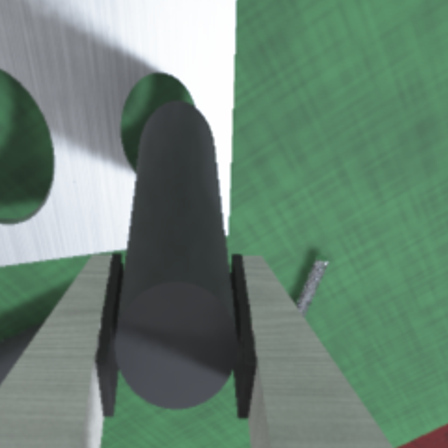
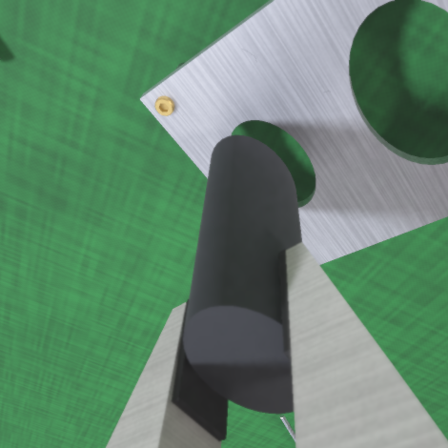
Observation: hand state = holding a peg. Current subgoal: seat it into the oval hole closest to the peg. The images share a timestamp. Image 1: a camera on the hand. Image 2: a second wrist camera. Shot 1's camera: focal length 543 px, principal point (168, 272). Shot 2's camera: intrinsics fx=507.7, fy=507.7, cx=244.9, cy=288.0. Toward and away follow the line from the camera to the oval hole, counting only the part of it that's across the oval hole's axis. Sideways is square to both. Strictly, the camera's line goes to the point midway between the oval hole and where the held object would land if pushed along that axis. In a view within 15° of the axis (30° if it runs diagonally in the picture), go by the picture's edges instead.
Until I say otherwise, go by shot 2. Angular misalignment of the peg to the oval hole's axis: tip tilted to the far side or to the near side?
far side
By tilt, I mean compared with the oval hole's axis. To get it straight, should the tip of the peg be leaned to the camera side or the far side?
Lean it 9° to the camera side.
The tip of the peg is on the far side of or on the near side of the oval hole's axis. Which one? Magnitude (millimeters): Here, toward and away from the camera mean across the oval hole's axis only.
near side, 0.2 mm
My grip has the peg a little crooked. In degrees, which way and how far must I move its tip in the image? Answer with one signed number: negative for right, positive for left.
-7°
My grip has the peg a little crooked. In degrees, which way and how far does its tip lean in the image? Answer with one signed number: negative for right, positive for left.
7°
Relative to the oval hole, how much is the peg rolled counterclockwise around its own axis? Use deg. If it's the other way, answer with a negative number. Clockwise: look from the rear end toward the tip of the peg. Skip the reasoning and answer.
-2
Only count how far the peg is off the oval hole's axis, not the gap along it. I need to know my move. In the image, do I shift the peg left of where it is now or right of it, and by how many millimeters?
Right of it, 4.4 mm
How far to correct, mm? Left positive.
-4.4 mm
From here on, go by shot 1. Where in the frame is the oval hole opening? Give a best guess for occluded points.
(160, 132)
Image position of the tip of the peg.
(177, 158)
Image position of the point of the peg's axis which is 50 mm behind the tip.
(176, 274)
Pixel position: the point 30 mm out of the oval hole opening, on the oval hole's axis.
(180, 183)
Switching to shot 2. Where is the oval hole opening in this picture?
(273, 167)
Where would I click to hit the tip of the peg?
(254, 183)
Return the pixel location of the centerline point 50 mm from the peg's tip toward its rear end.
(253, 291)
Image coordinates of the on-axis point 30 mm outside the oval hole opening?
(259, 229)
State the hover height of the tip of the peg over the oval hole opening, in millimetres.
10.7 mm
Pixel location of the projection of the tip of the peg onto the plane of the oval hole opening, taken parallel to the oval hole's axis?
(259, 163)
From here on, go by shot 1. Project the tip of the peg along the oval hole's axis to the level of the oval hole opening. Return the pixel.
(170, 142)
